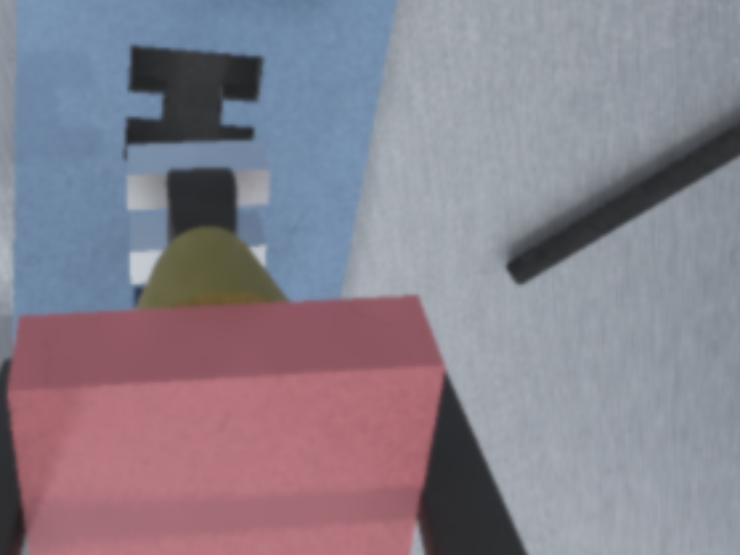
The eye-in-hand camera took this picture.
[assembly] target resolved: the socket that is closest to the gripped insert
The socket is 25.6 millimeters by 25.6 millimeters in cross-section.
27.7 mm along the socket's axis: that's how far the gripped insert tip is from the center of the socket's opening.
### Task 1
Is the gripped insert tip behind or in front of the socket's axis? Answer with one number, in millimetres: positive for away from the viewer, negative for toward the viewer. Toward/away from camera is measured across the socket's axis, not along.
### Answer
1.5
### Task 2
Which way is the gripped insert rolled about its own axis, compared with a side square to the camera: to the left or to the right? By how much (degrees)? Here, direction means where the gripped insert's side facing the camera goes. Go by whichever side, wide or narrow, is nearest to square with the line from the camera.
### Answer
4° right
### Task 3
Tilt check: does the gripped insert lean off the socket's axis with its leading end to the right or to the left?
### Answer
left
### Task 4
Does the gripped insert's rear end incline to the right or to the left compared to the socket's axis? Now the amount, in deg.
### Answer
5° right
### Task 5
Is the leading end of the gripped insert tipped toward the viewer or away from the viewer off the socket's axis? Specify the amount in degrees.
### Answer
4° toward
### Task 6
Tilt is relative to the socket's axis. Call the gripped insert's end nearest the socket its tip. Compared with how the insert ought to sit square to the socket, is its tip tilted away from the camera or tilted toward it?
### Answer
Toward it
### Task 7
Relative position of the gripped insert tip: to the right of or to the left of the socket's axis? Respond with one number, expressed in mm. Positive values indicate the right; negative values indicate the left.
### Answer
1.3
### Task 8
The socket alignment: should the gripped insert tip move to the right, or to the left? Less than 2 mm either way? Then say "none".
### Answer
none
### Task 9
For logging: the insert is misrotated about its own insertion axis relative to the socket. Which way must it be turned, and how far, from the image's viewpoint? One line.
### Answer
clockwise 5 degrees
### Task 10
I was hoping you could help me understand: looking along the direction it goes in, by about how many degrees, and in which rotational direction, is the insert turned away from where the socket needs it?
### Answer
5° counterclockwise
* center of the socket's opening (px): [192, 109]
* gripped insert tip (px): [195, 193]
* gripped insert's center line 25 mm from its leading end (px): [204, 296]
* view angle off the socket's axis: 29°
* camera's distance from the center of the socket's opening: 18.6 cm
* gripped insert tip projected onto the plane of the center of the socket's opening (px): [198, 116]
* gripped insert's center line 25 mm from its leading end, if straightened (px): [191, 287]
